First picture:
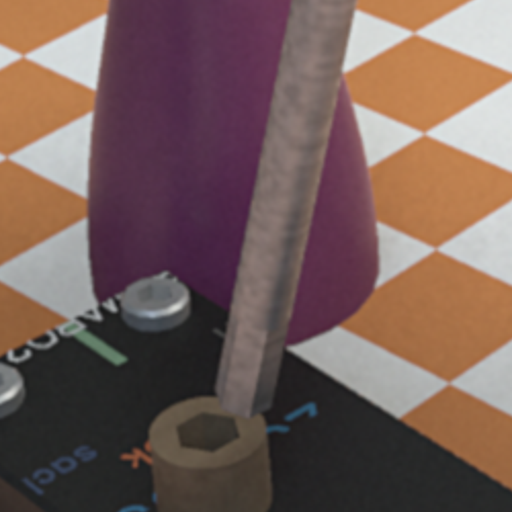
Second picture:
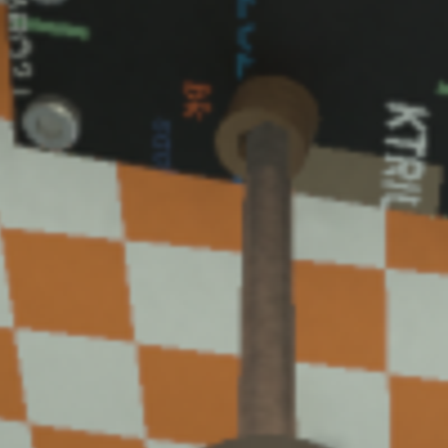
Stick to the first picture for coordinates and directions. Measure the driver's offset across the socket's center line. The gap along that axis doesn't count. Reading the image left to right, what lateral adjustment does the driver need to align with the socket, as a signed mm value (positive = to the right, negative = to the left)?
-3.2 mm
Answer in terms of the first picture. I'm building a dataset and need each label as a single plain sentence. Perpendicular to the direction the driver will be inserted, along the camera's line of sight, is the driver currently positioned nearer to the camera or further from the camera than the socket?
It is positioned further from the camera.
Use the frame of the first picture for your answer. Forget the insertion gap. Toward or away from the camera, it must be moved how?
Toward the camera
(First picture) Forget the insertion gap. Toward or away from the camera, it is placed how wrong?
Too far away from the camera
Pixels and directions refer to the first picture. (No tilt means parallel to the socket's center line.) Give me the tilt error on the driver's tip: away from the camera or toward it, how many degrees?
Away from the camera, 7.2°
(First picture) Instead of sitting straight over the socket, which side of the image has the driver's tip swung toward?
Left
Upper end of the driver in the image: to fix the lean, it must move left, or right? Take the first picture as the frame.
left
